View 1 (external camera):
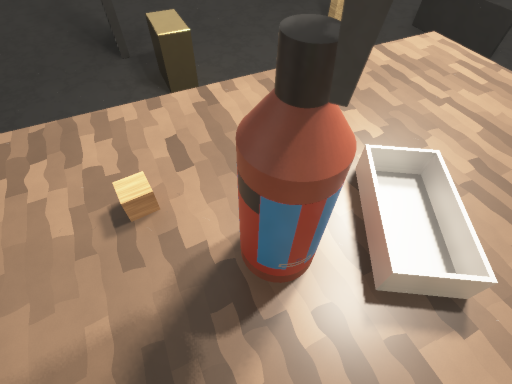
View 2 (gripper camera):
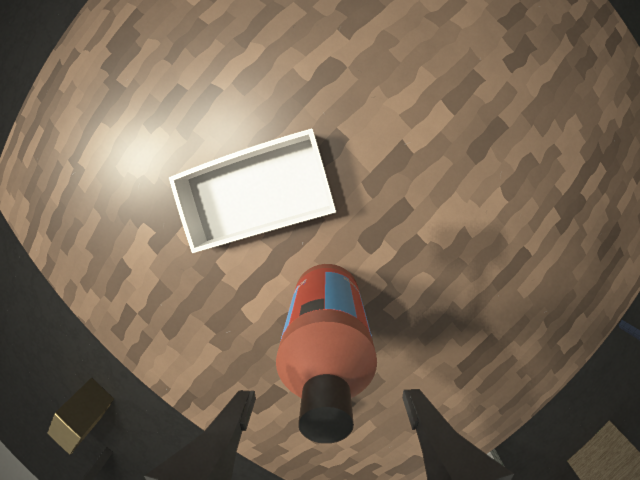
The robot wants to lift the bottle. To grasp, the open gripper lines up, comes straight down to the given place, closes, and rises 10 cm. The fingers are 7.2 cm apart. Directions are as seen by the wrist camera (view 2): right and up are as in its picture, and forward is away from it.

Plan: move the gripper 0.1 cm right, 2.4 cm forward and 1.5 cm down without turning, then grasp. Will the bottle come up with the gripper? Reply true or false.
true

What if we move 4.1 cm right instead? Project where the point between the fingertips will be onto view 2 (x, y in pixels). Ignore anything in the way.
[411, 392]

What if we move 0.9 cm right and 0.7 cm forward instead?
[347, 389]

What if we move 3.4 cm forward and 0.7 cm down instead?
[327, 380]

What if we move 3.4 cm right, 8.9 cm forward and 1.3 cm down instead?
[369, 354]

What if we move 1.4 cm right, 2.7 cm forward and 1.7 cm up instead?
[353, 346]

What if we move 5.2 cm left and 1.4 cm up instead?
[221, 366]

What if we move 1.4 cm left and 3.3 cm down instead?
[300, 448]

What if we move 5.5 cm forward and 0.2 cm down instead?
[326, 359]
